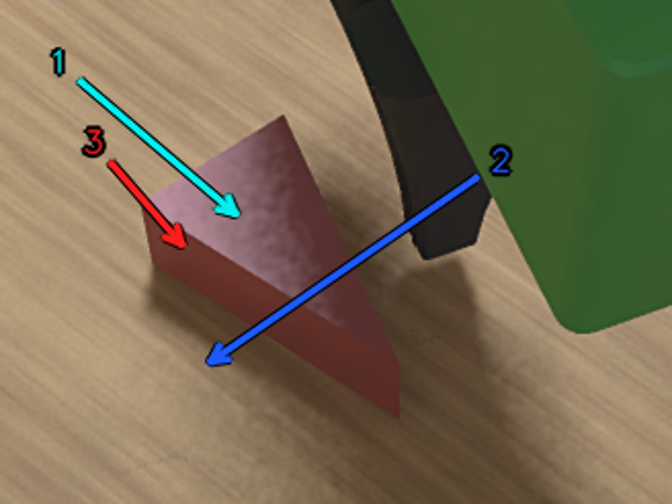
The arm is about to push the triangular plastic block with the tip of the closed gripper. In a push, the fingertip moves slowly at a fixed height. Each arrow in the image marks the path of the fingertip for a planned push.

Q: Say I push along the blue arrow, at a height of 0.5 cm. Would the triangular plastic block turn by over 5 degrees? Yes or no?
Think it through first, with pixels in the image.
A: The push goes from [476, 178] to [210, 361].
In the image, it goes mostly left.
The center of mass is at [275, 254]. Projected to the push's height, it's at [277, 270].
The push's line passes below the center of mass.
Pushing left, below the center of mass, turns it clockwise.
Answer: Yes
